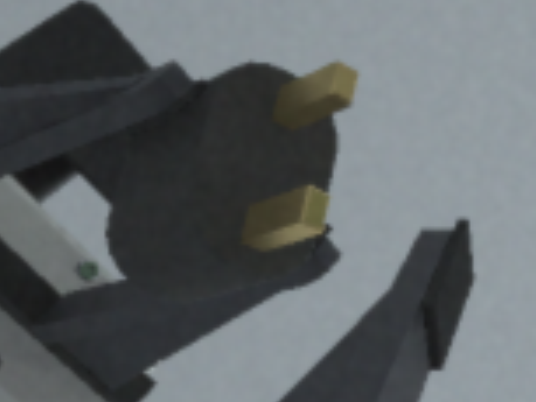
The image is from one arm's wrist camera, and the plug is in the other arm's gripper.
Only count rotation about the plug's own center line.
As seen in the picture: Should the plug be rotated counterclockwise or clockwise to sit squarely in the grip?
Clockwise
